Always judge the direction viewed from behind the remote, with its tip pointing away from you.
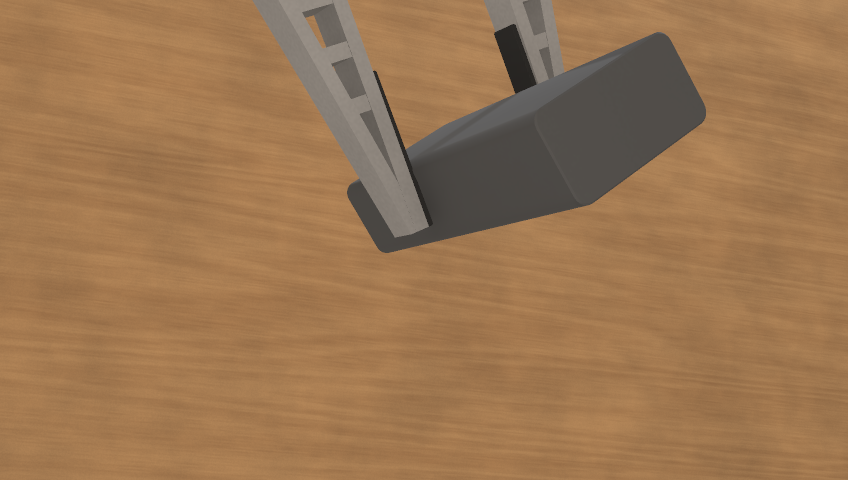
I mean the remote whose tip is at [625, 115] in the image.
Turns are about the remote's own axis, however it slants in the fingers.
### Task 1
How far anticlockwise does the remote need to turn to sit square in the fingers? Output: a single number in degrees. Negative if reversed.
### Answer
+9.5
